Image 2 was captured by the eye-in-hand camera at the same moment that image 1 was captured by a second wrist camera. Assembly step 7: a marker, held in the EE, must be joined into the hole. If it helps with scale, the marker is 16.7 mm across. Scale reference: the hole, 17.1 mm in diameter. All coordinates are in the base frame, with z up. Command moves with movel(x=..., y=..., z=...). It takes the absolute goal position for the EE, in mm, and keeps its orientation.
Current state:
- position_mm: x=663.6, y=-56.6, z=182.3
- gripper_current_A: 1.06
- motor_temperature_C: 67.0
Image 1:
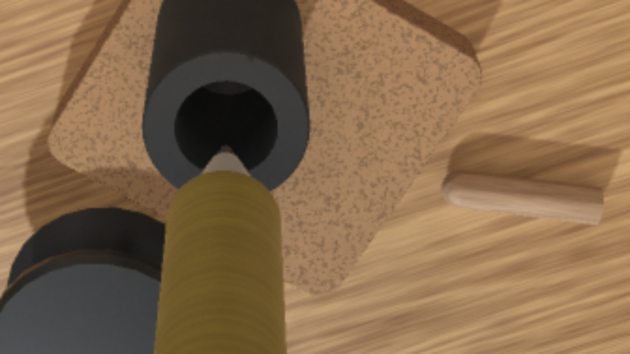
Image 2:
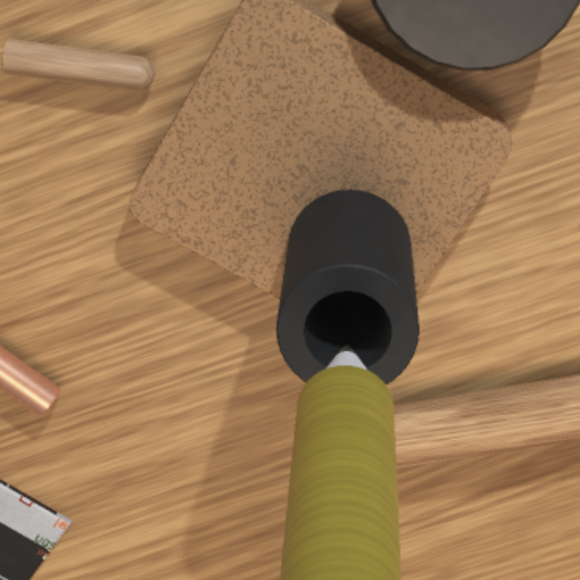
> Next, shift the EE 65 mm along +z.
movel(x=663.6, y=-56.6, z=247.3)
